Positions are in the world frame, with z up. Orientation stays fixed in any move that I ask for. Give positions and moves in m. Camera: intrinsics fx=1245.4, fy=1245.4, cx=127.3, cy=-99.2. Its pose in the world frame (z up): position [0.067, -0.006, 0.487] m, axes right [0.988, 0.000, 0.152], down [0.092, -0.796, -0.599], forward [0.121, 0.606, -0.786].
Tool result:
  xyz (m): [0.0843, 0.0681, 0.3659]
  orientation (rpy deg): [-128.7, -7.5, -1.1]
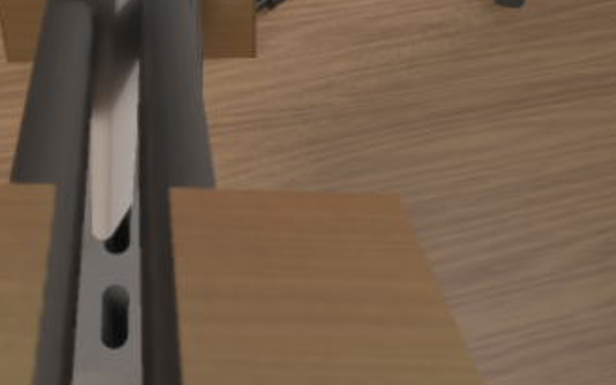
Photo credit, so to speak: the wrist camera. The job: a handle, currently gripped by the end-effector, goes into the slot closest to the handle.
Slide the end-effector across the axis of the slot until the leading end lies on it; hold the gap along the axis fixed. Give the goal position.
[0.0848, 0.0691, 0.3660]

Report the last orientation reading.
[-128.7, -7.5, -1.1]
